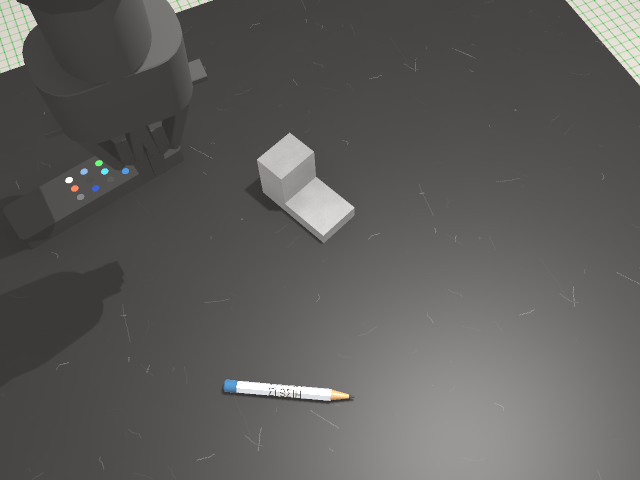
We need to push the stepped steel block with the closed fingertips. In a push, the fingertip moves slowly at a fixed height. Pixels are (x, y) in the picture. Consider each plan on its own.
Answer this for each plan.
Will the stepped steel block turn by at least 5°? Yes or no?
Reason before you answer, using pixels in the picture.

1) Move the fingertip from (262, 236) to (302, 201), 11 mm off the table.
Center of mass: (296, 183)
Looking along the push, its line passes 13 mm right of the center of mass.
Pushing on the right turns it counterclockwise.
Answer: Yes

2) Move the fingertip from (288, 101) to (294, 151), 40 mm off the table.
Center of mass: (296, 183)
Looking along the push, its line passes 1 mm left of the center of mass.
That leaves almost no lever to turn it.
Answer: No
